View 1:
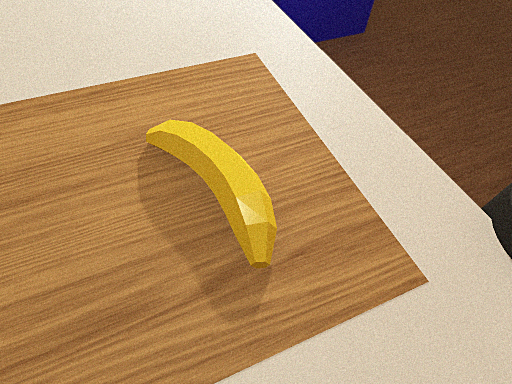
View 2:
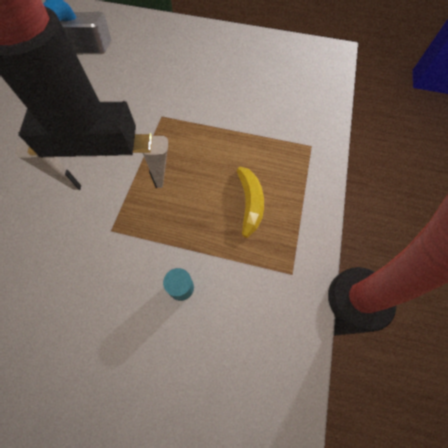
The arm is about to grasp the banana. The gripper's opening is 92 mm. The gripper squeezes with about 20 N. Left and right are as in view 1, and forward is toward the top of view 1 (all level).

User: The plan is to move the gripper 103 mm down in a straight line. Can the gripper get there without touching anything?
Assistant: Yes.
